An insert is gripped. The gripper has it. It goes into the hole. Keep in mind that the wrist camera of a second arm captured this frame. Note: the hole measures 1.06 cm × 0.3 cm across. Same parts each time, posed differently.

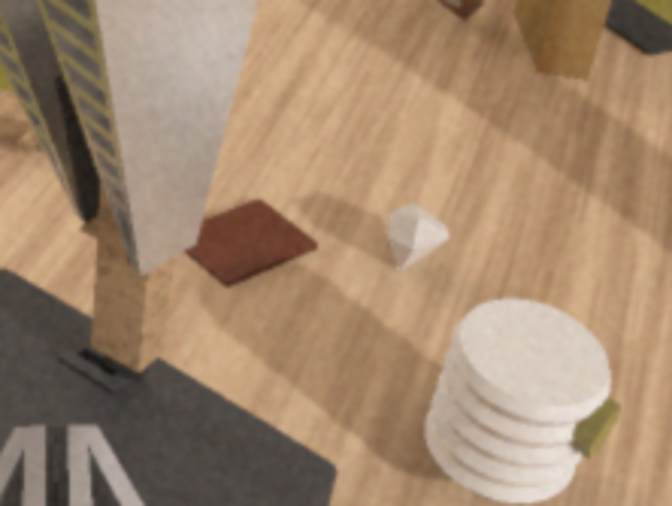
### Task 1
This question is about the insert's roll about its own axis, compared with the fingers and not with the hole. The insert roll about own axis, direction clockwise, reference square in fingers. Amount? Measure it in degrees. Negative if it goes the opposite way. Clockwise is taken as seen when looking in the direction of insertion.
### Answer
-17
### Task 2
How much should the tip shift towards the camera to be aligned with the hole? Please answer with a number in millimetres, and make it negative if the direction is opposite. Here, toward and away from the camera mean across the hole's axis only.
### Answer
-4
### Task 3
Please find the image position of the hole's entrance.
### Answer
(98, 361)

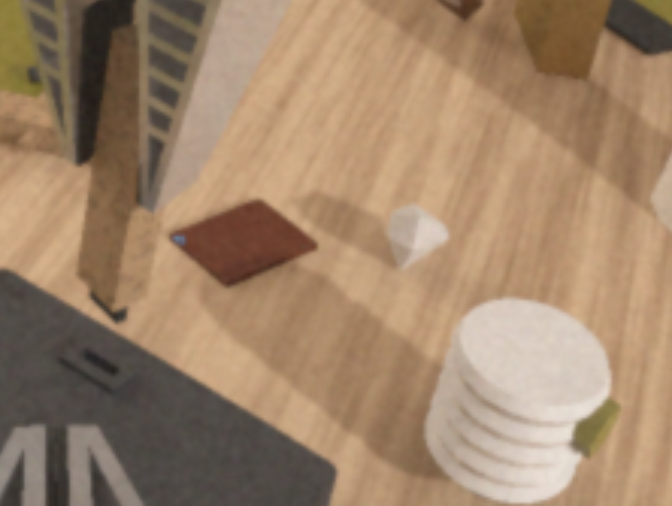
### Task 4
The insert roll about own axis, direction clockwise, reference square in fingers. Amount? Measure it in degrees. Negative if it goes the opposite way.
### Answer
12
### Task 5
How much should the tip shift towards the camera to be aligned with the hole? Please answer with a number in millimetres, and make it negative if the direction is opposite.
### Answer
1
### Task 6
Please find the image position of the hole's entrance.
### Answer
(98, 361)
